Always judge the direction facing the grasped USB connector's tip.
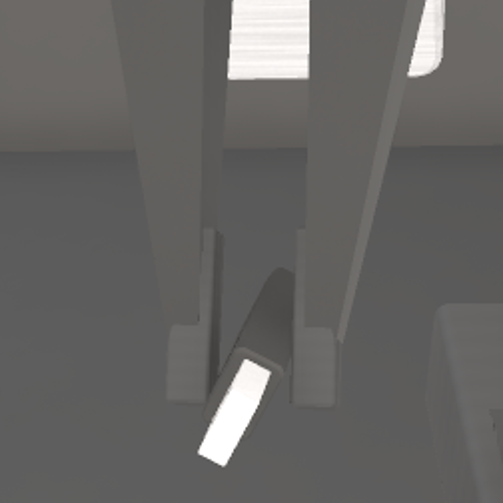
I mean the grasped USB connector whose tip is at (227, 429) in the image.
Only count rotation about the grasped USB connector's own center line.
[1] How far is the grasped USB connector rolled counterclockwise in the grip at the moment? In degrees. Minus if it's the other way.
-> -28

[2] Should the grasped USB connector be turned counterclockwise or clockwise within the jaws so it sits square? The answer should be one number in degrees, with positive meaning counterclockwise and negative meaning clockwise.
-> 28
